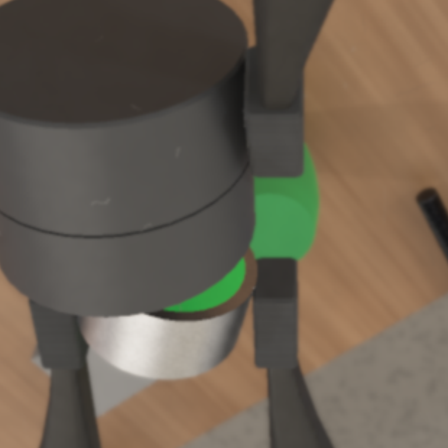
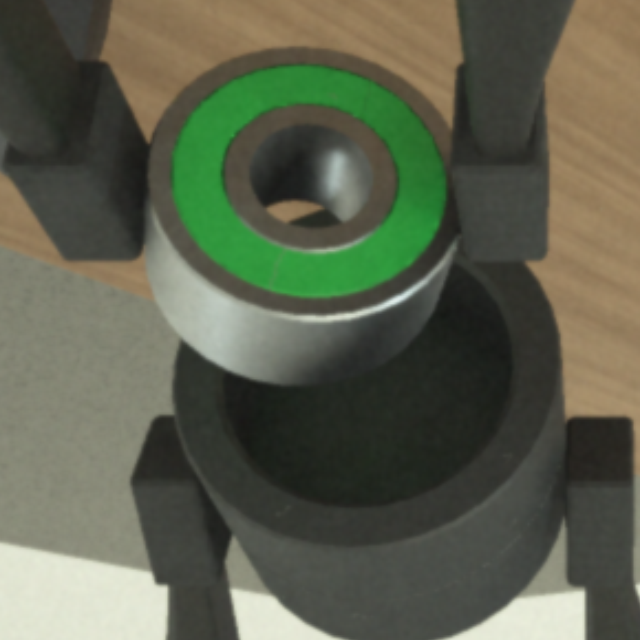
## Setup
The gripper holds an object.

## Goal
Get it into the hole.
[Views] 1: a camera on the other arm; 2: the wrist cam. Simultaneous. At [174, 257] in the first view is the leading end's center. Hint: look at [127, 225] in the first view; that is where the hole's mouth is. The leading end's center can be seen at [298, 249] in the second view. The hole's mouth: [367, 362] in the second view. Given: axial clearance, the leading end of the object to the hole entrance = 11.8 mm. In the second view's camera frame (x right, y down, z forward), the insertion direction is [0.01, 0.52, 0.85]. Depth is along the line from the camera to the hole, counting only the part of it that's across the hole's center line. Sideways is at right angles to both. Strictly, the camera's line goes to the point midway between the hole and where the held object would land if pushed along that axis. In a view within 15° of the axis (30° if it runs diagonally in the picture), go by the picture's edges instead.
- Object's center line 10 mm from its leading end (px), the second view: [308, 194]

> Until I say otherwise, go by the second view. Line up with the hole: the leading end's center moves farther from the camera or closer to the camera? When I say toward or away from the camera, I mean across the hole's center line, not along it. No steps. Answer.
Closer

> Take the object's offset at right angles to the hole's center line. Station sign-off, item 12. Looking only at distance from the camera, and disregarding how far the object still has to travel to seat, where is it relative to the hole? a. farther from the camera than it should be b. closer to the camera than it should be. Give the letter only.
a

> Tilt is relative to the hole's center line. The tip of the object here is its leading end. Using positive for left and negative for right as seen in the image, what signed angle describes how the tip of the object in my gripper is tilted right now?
13.4°

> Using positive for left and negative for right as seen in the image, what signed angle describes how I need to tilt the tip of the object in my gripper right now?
-13.4°
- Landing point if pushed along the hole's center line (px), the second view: [319, 309]
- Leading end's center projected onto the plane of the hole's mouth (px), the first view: [167, 200]
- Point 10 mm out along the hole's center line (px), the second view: [352, 314]

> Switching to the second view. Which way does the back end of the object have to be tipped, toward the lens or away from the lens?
Away from the lens

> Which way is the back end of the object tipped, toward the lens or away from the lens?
Toward the lens

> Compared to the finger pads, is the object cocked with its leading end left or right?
Left
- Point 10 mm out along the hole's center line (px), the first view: [134, 275]

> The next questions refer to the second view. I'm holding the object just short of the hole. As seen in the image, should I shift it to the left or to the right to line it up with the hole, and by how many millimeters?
To the right, 2.9 mm

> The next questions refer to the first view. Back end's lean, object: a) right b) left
b

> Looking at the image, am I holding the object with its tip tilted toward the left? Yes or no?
No

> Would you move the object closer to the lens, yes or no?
Yes

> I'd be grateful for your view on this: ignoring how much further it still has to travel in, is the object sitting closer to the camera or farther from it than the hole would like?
farther
